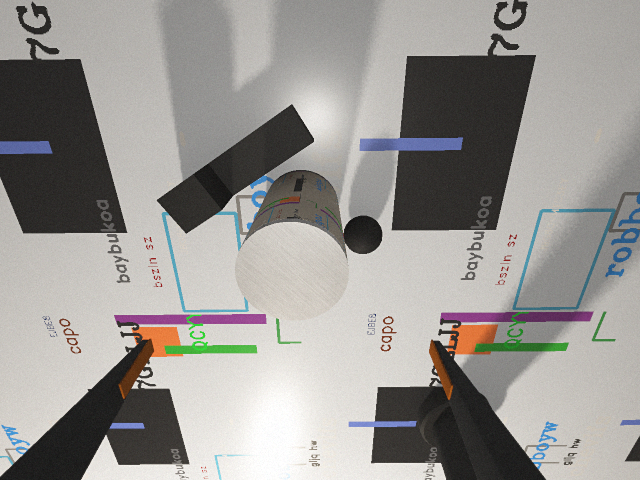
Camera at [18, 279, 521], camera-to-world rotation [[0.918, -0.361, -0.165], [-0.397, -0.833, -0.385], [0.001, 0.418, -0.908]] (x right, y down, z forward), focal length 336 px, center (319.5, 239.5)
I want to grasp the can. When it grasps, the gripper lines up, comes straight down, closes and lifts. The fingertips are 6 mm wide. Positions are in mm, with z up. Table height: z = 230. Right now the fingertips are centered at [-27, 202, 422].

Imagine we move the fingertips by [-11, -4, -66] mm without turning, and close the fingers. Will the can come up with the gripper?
No

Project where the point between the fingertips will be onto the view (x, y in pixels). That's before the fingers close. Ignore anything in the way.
[286, 273]

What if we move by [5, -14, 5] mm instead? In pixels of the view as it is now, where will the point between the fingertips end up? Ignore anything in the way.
[318, 376]

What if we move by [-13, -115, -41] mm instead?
[357, 436]
